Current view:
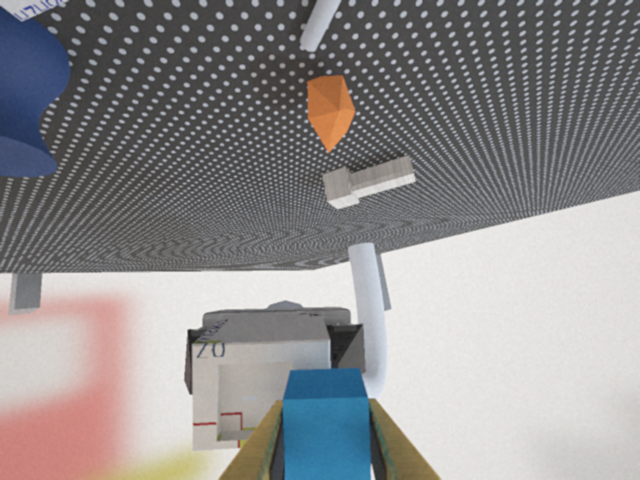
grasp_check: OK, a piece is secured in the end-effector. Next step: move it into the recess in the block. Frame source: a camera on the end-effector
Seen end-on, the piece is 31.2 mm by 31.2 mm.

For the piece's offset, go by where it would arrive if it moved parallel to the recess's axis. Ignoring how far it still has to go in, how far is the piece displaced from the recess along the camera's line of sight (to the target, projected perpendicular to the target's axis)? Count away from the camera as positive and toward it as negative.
-2.0 mm

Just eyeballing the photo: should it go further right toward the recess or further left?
It should go further left.

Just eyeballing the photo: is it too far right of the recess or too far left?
It's too far right.

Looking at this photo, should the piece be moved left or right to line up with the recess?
It should be moved left.

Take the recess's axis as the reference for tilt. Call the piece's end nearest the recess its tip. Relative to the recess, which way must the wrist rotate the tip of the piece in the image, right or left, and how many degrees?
Left, 5 degrees

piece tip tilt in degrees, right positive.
5

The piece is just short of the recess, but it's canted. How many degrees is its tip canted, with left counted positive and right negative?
-5°
